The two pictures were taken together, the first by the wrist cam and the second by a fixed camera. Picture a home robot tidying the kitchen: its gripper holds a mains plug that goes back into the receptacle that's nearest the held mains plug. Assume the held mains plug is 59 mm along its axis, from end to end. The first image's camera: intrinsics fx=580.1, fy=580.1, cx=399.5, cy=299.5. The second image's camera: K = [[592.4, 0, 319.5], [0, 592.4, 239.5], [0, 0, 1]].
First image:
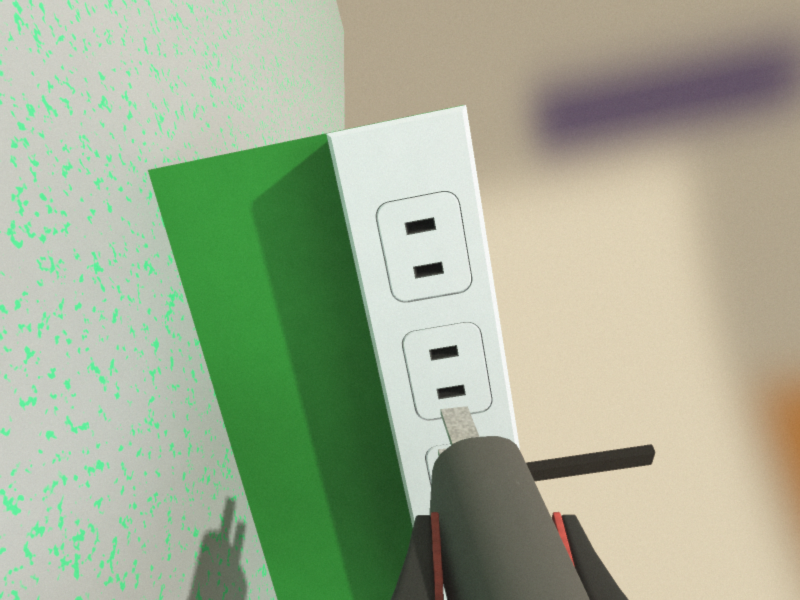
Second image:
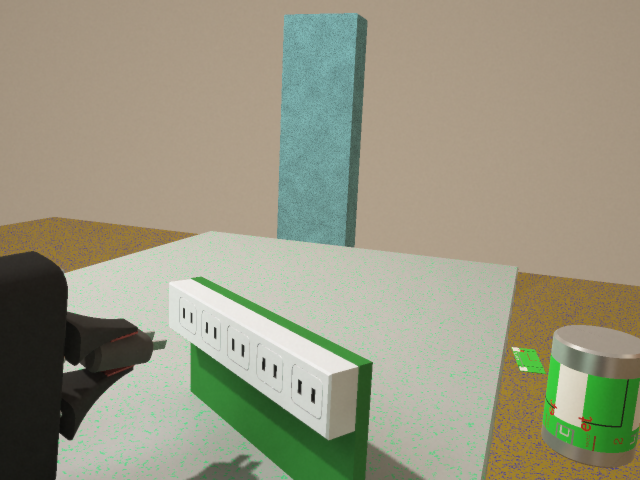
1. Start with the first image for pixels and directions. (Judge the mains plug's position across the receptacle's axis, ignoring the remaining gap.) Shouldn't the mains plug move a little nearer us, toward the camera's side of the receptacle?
No

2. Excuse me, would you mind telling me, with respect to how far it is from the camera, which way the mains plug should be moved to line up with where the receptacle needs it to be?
Farther from the camera

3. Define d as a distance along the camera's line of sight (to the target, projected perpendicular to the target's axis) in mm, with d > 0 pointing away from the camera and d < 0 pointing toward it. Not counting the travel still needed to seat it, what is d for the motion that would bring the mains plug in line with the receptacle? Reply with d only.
1.3

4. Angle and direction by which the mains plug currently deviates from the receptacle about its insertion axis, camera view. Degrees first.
10.9° clockwise

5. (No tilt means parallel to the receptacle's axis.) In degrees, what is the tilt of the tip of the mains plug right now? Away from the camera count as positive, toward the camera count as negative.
-16.9°

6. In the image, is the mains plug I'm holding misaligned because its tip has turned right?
No
